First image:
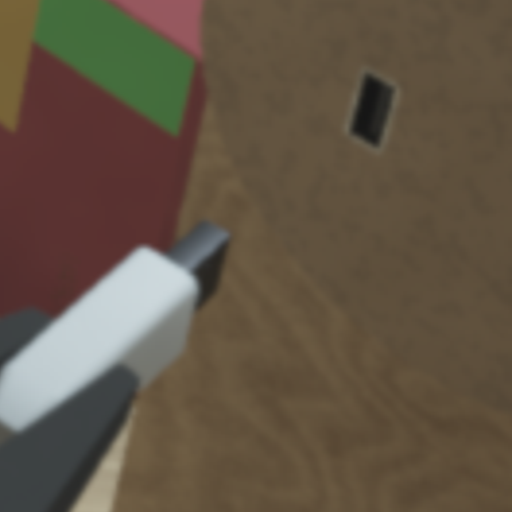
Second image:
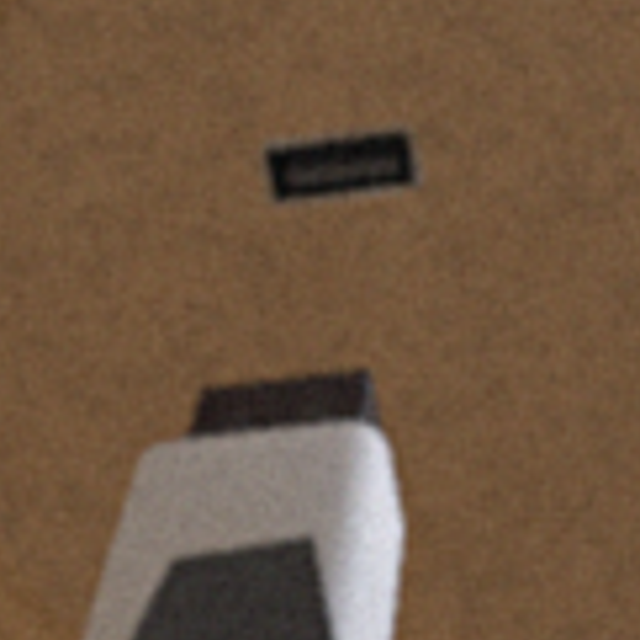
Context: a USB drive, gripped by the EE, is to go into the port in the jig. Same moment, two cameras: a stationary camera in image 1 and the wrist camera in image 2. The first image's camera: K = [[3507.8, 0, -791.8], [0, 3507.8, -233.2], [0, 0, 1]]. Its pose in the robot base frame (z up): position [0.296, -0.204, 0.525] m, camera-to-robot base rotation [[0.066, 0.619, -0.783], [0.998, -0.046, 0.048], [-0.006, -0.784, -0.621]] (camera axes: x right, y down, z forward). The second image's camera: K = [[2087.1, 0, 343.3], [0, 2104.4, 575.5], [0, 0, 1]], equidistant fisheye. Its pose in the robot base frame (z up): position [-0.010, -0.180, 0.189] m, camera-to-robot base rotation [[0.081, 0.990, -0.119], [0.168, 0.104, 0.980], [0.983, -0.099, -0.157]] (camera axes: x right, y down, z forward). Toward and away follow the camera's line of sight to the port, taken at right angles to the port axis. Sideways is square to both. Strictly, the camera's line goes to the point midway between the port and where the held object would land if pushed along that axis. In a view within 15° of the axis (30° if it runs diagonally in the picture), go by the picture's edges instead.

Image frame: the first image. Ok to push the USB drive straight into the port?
Yes. It's lined up and straight, so slide it straight in.
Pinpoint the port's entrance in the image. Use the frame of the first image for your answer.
(372, 110)
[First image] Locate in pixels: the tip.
(211, 255)
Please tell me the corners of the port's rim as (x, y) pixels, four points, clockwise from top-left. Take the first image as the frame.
(365, 70), (396, 87), (378, 150), (348, 132)
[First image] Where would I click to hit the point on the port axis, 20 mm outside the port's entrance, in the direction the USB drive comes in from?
(296, 177)
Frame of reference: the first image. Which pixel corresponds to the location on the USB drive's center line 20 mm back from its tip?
(128, 329)
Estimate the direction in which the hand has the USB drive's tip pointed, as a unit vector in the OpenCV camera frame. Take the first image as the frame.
[0.72, -0.44, 0.53]
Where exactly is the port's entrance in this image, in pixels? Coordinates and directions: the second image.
(340, 166)
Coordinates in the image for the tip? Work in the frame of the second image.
(290, 404)
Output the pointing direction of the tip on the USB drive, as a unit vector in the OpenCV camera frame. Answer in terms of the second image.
[0.08, -0.55, 0.83]
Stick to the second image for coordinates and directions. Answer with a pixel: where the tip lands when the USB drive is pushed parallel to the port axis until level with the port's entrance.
(339, 168)
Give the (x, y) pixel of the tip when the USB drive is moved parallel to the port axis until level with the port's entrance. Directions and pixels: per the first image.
(373, 111)
